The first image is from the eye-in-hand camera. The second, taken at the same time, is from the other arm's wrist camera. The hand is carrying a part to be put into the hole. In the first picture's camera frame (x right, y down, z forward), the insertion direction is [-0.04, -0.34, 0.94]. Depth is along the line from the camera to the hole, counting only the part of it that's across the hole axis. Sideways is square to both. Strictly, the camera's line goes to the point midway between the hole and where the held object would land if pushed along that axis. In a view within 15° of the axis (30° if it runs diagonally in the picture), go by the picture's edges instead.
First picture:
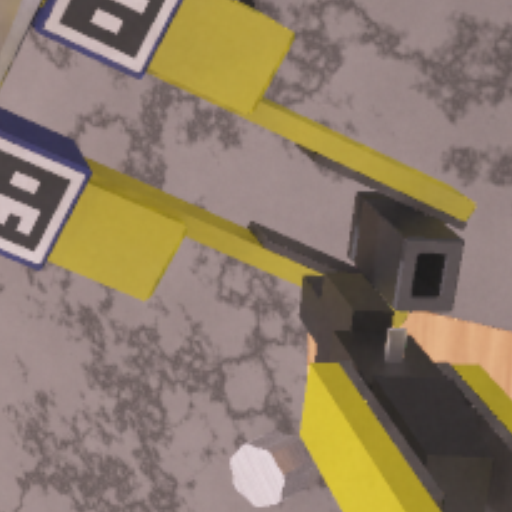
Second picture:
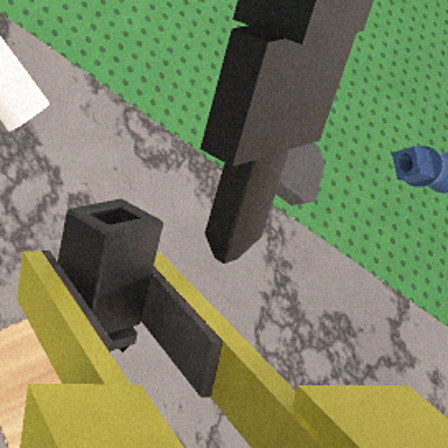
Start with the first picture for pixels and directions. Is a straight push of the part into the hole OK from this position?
Not yet. Swing the part's rear end 5 degrees to the right and 5 degrees toward the bottom of the picture, pivoting on its tip. Shift the part 18.2 mm to the right and 1.0 mm toward the top of the picture. Then guide it straight in.
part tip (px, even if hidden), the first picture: (309, 289)
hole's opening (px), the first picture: (429, 276)
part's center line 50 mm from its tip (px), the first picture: (406, 430)
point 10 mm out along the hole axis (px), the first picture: (456, 303)
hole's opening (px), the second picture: (115, 214)
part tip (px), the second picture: (226, 258)
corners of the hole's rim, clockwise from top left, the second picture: (88, 212), (121, 205), (142, 217), (108, 224)
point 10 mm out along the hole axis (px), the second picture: (127, 154)
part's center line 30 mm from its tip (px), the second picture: (289, 50)
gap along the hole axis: 1.7 mm
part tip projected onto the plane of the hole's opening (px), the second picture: (223, 269)
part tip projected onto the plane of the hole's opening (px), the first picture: (305, 284)
